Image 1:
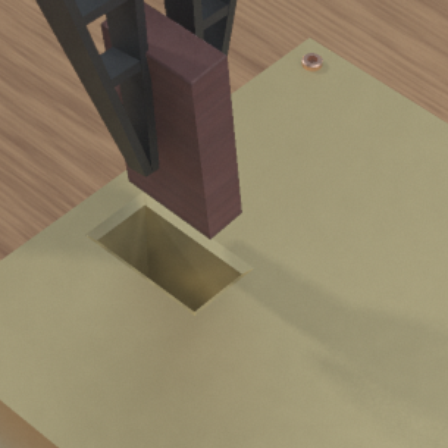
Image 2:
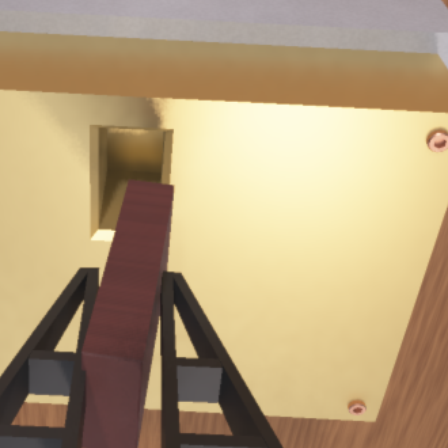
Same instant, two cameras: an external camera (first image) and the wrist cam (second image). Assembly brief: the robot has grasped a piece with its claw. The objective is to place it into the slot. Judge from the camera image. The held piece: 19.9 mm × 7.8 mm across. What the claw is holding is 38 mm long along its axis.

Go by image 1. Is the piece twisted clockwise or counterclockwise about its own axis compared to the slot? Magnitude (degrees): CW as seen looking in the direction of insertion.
1° clockwise

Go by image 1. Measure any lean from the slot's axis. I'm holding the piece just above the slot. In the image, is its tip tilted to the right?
Yes

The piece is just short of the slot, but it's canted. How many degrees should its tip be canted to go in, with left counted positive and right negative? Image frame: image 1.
+4°

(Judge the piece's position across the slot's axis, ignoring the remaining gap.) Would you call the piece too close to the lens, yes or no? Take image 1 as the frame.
No

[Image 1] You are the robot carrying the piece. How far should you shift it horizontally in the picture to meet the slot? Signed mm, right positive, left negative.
-3.1 mm

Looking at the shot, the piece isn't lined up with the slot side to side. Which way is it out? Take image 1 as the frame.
Right

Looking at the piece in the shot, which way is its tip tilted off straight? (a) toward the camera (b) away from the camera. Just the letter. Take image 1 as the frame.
b

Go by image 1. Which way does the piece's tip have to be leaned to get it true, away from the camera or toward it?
Toward
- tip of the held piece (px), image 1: (185, 197)
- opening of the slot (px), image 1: (168, 251)
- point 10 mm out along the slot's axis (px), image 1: (167, 212)
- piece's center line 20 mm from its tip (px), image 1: (174, 118)
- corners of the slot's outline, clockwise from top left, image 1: (96, 234), (144, 199), (242, 268), (194, 306)
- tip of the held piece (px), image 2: (148, 226)
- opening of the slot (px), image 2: (129, 187)
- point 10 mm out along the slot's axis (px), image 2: (126, 221)
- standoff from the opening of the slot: 10.8 mm
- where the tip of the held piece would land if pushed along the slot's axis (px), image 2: (151, 189)
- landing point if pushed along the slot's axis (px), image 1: (185, 240)

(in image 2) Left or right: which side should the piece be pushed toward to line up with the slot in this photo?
left

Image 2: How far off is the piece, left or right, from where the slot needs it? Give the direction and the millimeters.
4.0 mm right

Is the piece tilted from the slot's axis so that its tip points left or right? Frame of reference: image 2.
right
